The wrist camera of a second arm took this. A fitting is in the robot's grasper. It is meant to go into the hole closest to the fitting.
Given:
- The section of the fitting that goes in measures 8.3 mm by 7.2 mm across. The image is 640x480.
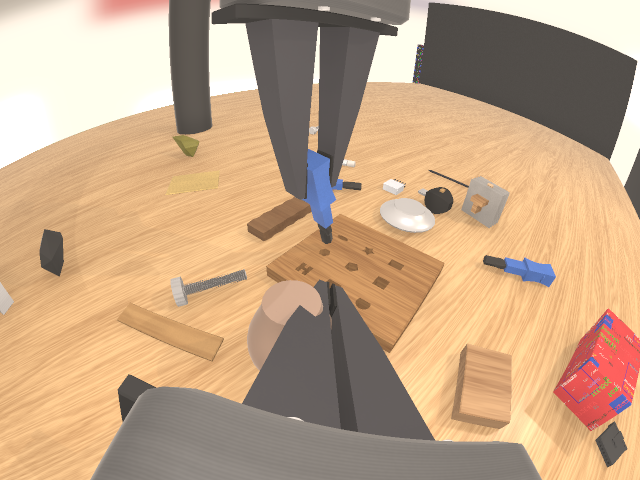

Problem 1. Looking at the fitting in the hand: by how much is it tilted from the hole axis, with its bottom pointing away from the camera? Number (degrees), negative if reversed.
+15
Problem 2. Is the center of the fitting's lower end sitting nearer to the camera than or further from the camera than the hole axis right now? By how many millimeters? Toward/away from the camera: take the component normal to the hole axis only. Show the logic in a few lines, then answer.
Bottom at [327, 240], hole at [324, 252]
Gap along the axis ≈ 7.2 mm
Pushed straight in, it lands at [326, 247]
Its miss has a component of 4.9 px further from the camera
Scale that way ≈ 0.86 px/mm
Offset = 4.9 / 0.86 = 5.7 mm
Final answer: further, 5.7 mm
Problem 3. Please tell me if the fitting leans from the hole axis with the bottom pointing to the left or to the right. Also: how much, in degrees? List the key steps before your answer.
Bottom at [327, 240]
50 mm back along its center line: [316, 189]
If it were straight, that would be at [332, 178]
The difference has a component of 14.6 px to the left
At about 1.6 px/mm, that's 14.6 / 1.6 = 9.1 mm
Its top leans asin(9.1 / 50) = 10° that way, so its bottom points to the right
Final answer: right, 10°
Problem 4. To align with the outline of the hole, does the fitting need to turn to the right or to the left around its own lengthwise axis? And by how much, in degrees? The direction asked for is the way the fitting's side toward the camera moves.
Unclear from this view: somewhere between 17° left and 15° right. A closer look or another angle would help.
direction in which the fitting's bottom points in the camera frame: [0.15, 0.61, 0.77]
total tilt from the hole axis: 18°
